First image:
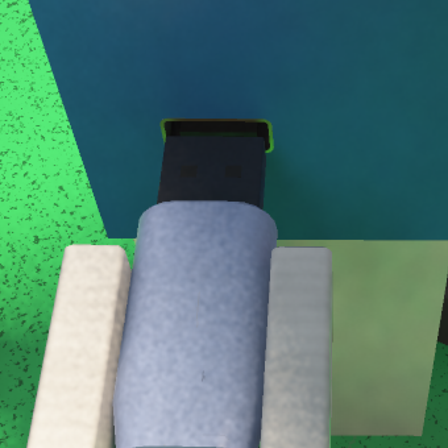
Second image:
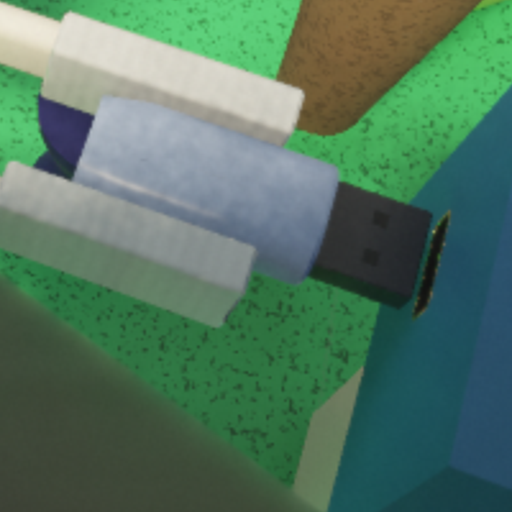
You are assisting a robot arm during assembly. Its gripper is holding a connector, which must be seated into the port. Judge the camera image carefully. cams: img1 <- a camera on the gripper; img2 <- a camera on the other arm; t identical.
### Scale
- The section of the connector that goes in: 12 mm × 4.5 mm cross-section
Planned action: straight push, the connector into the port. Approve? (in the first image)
Yes. It's lined up and straight, so slide it straight in.
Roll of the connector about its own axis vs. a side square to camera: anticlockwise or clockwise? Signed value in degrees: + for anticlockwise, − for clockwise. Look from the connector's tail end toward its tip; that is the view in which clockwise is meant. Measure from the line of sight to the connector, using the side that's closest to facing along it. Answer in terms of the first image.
10
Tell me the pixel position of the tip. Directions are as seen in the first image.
(216, 147)
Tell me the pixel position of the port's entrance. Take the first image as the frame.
(217, 135)
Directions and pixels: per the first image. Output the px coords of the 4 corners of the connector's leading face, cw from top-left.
(165, 134), (264, 135), (266, 159), (170, 159)
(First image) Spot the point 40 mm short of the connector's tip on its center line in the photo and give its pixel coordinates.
(187, 445)
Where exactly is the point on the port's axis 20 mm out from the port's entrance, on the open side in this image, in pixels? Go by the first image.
(204, 268)
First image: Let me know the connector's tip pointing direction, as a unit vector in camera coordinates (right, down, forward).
[0.01, -0.85, 0.53]
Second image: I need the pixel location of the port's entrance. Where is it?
(431, 265)
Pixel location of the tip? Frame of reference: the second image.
(416, 261)
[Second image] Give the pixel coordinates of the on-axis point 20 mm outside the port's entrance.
(269, 208)
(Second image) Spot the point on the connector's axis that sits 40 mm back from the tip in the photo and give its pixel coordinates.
(100, 149)
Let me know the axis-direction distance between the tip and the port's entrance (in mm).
1.7 mm
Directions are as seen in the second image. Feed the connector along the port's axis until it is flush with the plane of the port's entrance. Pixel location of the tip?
(431, 266)
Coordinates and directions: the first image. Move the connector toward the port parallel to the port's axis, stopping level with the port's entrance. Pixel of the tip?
(217, 136)
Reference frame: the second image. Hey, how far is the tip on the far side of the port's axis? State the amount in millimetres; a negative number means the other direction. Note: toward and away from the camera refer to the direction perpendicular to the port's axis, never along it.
0.2
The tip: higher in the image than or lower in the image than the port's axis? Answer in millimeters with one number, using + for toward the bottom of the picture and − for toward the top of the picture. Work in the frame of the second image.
0.1
